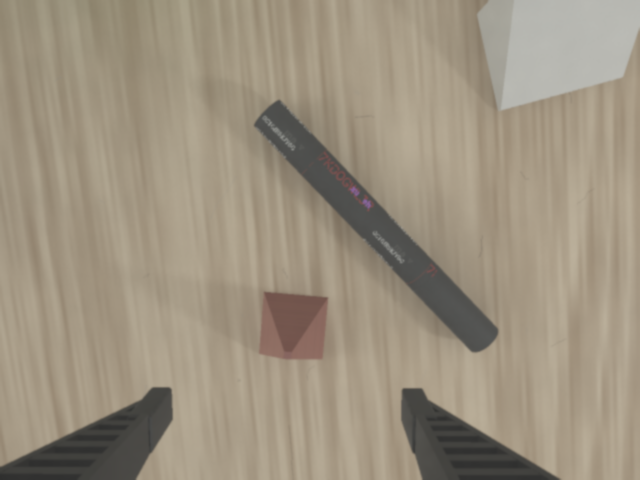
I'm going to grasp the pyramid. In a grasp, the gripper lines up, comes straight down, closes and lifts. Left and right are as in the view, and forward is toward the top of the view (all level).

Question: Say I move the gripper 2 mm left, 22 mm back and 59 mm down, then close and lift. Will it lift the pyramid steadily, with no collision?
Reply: No.

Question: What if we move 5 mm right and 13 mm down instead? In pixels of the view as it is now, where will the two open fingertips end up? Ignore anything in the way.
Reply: [200, 385] and [409, 386]

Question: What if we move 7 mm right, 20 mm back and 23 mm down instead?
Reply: [214, 427] and [407, 427]

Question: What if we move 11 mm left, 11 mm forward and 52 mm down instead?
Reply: [185, 319] and [353, 319]
